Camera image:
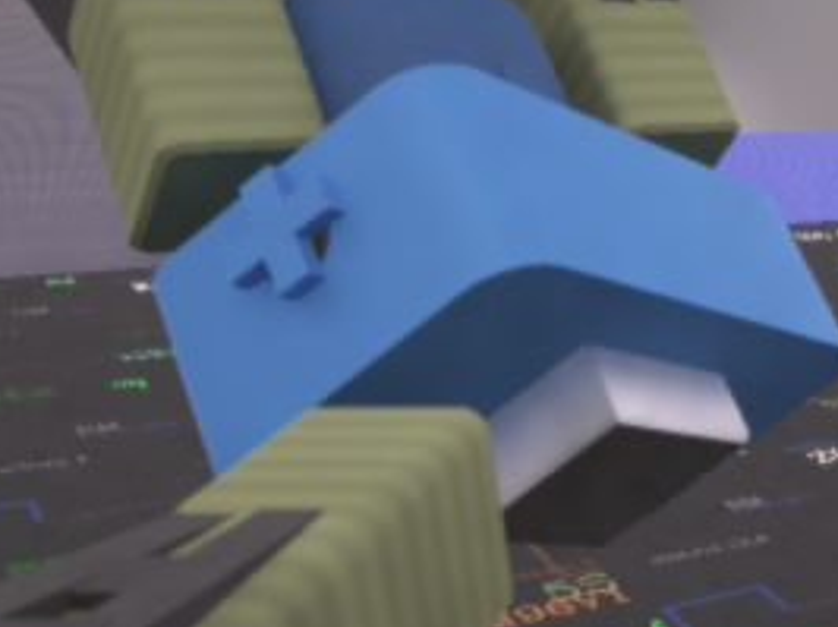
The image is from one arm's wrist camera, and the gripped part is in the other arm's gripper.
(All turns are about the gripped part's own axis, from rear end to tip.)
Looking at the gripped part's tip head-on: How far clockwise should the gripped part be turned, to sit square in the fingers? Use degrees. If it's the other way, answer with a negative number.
-29

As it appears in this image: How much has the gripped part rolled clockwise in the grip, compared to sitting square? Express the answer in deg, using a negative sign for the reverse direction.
29
